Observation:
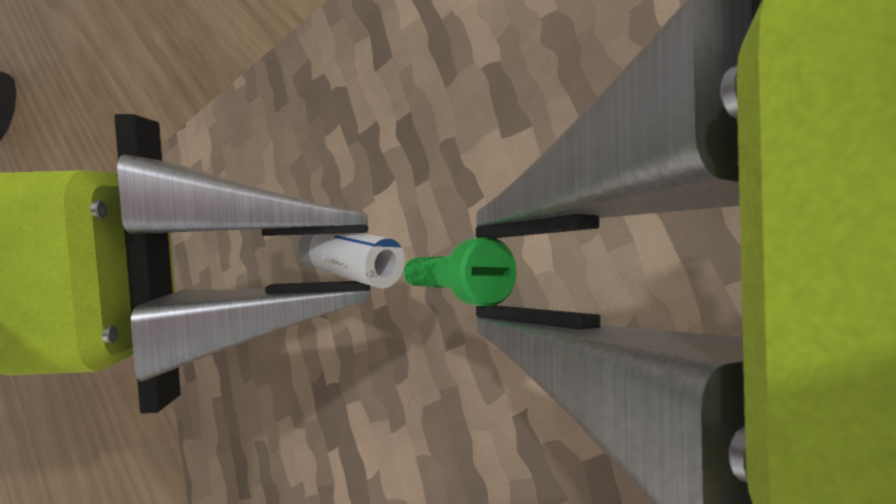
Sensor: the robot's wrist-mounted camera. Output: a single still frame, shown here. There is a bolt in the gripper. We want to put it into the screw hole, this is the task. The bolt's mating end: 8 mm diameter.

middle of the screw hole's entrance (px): (385, 263)
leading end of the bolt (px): (415, 271)
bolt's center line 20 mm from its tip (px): (453, 271)
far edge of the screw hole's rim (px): (395, 266)
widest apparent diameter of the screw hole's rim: 28 px
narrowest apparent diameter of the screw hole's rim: 21 px
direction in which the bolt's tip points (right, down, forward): [-0.52, 0.03, 0.85]
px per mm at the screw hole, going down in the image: 3.4
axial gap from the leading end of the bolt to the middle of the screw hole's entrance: 14.5 mm
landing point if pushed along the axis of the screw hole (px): (382, 263)
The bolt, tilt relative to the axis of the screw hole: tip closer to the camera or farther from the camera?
farther
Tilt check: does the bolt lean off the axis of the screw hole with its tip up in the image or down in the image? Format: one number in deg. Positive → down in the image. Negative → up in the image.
6.6
